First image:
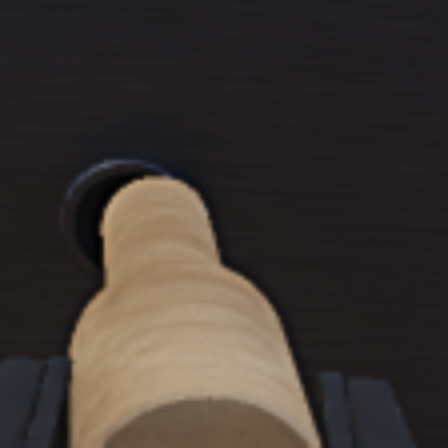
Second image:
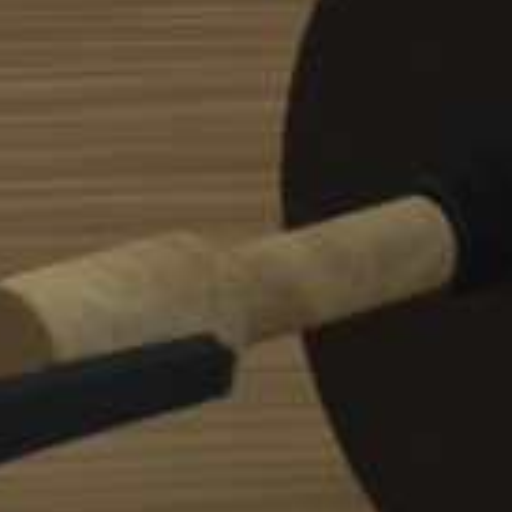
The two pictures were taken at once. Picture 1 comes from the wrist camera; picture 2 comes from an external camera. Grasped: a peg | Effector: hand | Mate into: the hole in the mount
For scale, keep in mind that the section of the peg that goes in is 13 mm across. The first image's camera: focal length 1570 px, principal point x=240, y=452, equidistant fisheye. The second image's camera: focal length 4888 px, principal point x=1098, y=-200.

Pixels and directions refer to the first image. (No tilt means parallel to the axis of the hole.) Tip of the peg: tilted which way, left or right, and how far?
6° to the left
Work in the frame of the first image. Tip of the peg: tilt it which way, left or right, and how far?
6° to the right
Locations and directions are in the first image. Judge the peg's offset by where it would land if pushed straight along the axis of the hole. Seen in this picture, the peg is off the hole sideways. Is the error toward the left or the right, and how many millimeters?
Toward the right, 3 mm
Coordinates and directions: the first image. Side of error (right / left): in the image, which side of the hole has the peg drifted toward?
Right
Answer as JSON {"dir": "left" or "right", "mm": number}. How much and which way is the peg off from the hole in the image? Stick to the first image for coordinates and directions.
{"dir": "right", "mm": 3}
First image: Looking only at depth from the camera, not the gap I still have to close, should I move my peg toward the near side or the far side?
Toward the far side.
